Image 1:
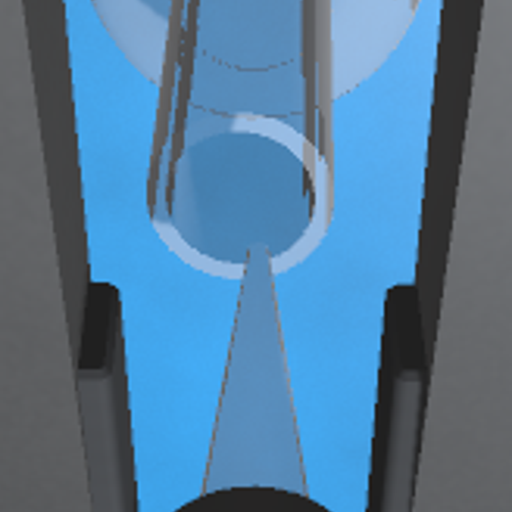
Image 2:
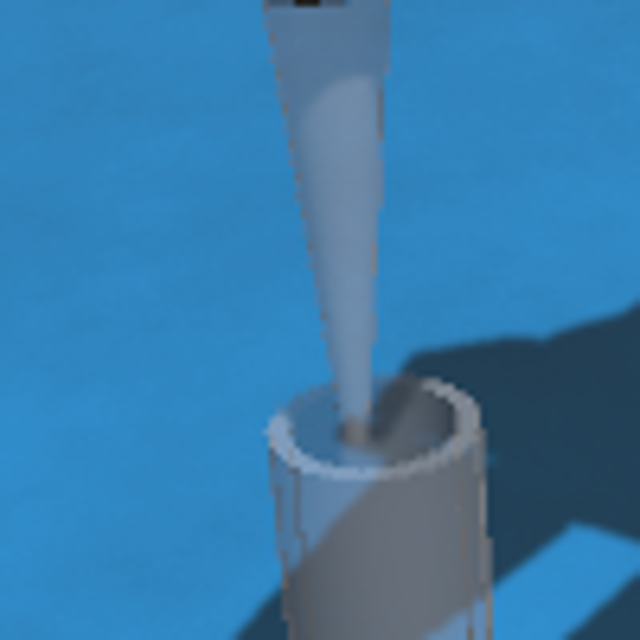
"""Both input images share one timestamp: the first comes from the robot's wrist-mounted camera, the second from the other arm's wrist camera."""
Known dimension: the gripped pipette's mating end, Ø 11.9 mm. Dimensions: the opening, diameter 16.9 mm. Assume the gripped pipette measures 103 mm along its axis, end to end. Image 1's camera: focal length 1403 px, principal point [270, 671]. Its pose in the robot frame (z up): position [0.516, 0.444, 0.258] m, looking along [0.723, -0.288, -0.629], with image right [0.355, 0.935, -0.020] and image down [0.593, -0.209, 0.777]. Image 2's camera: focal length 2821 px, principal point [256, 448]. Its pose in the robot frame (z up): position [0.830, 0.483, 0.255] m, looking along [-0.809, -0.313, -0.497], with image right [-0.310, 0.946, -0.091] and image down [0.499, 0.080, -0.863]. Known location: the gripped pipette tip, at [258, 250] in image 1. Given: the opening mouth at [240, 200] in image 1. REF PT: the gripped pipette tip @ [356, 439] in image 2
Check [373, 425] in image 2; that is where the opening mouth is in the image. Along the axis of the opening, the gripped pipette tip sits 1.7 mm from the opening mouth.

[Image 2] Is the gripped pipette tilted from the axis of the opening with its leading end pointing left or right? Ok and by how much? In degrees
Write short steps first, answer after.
Leading end at [356, 439]
30 mm back along its center line: [336, 159]
If it were straight, that would be at [332, 158]
The difference has a component of 4.4 px right
At about 10.84 px/mm, that's 4.4 / 10.84 = 0.4 mm
Its rear end leans asin(0.4 / 30) = 1° that way, so its leading end points left
=> Left, 1°
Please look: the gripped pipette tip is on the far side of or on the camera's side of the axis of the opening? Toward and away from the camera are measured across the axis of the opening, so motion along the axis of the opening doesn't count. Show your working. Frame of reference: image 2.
Image 2: leading end at [356, 439], opening at [373, 425]
Image 1: leading end at [258, 250], opening at [240, 200]
Let g be the gap along the axis, d the offset away from image 2's camera, and s the offset to the right in image 2
s ≈ -1.8 mm
In image 2 it looks -1.2 mm out along the axis: 0.87 g + 0.49 d = -1.2
In image 1 it looks 5.4 mm out along the axis: 0.54 g - 0.61 d - 0.58 s = 5.4
Solving: g = 1.8 mm, d = -5.6 mm
=> Camera's side
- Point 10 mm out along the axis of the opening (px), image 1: [237, 252]
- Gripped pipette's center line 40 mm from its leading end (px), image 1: [254, 489]
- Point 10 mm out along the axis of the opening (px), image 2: [366, 336]
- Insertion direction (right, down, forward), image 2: [0.09, 0.86, 0.50]
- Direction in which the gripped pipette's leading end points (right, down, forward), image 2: [0.08, 0.86, 0.51]
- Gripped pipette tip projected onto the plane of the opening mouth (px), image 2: [357, 454]
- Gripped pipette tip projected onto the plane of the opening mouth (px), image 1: [258, 242]
